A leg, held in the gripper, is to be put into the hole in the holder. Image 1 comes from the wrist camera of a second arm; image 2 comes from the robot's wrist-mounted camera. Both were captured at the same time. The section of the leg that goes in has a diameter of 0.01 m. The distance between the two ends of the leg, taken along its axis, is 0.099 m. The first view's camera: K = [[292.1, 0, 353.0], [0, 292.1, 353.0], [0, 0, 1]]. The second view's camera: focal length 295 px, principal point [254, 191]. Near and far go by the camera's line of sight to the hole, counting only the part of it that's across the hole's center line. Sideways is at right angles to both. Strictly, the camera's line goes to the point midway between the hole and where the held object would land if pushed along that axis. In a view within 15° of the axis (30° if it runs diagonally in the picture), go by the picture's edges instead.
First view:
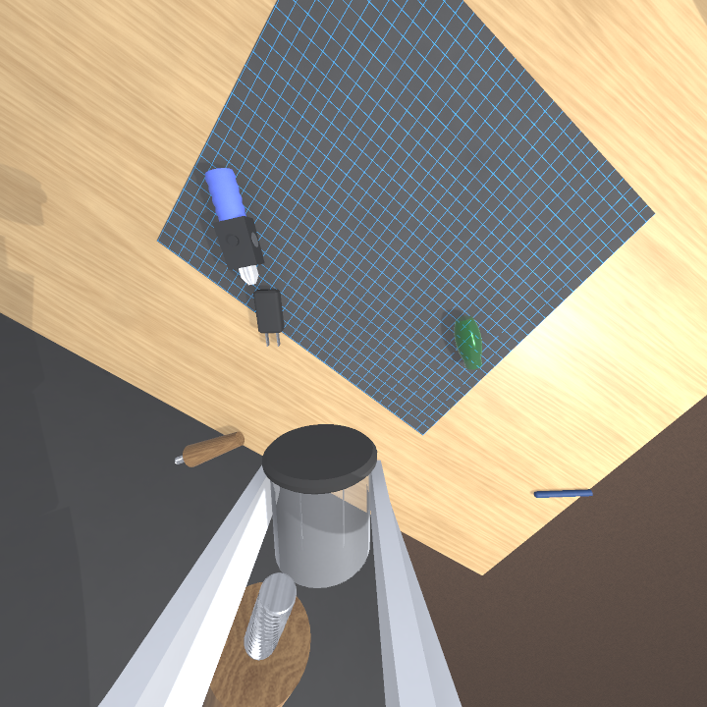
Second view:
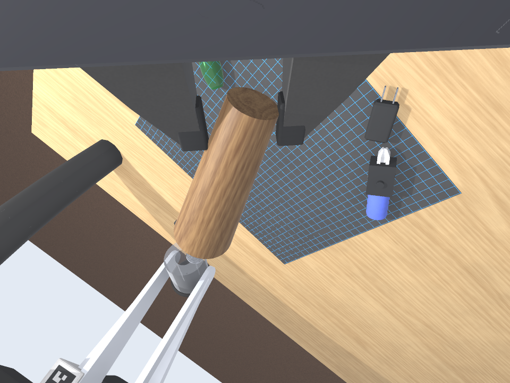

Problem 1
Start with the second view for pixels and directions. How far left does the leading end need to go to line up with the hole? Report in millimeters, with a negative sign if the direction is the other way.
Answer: +5.5
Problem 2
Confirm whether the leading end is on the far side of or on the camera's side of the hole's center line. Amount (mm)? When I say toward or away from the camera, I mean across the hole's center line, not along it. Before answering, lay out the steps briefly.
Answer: The second view: leading end at [194, 256], hole at [184, 256]
The first view: leading end at [278, 591], hole at [323, 541]
Let g be the gap along the axis, d the offset away from the second view's camera, and s the offset to the right in the second view
s ≈ 5.5 mm
In the second view it looks -1.9 mm out along the axis: 0.55 g + 0.83 d - 0.02 s = -1.9
In the first view it looks 10.1 mm out along the axis: 0.71 g - 0.39 d - 0.59 s = 10.1
Solving: g = 12.9 mm, d = -10.7 mm
Final answer: 10.7 mm to the camera's side
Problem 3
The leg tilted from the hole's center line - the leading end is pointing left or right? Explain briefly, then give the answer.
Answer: Leading end at [194, 256]
50 mm back along its center line: [216, 198]
If it were straight, that would be at [175, 196]
The difference has a component of 37.9 px right
At about 2.31 px/mm, that's 37.9 / 2.31 = 16.4 mm
Its rear end leans asin(16.4 / 50) = 19° that way, so its leading end points left
Final answer: left
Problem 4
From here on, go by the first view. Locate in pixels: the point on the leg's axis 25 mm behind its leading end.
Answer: [260, 641]
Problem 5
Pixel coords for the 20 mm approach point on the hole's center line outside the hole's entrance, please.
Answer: [324, 602]
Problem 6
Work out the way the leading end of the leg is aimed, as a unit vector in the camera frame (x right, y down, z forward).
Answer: [0.31, -0.88, -0.36]
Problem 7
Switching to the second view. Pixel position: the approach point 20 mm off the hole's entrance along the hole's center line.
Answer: [177, 238]
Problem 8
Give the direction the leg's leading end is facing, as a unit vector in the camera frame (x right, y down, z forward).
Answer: [-0.33, 0.66, 0.67]
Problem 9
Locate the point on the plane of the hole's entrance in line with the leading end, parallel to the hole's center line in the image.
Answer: [198, 267]
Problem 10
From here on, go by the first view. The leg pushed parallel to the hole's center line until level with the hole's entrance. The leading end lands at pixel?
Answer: [276, 550]
